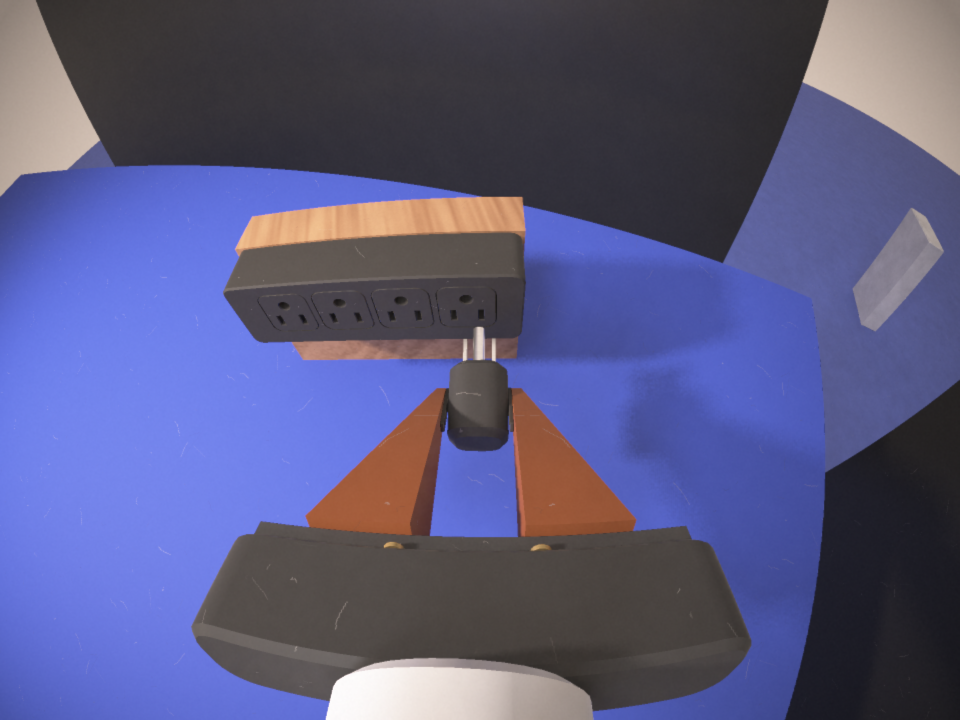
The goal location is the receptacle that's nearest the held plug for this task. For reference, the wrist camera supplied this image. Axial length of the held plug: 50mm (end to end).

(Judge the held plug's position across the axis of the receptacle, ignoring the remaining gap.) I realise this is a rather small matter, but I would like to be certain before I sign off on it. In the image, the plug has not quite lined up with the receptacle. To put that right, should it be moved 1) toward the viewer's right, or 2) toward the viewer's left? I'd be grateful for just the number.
2
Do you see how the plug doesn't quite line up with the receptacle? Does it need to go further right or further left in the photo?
It needs to go further left.
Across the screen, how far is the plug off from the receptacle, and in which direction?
5.8 mm to the right
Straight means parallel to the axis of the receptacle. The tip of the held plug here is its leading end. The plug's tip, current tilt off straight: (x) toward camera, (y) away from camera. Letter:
x
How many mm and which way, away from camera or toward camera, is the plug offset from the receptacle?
4.7 mm away from the camera.
